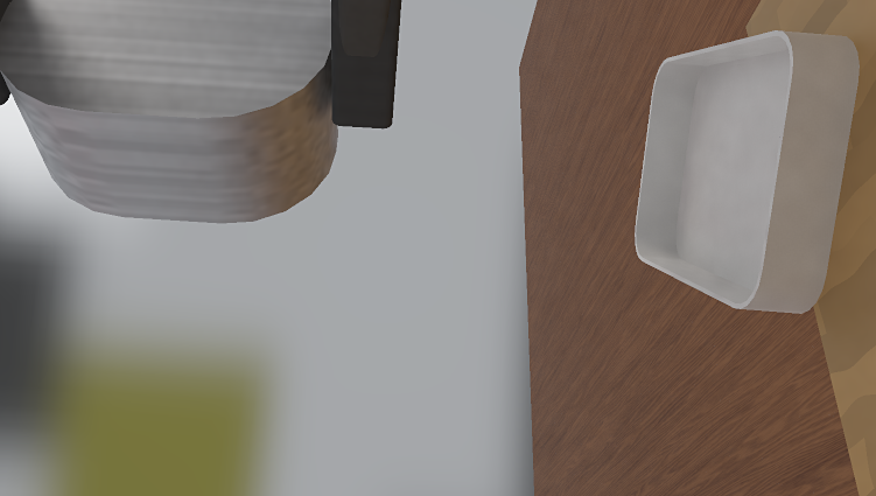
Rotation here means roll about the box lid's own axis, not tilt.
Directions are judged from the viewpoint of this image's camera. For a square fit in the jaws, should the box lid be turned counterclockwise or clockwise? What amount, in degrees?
counterclockwise, 1 degree
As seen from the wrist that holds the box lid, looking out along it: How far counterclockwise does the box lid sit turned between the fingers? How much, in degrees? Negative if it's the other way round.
-1
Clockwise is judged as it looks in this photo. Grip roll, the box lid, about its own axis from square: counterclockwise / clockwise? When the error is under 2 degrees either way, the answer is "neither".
neither
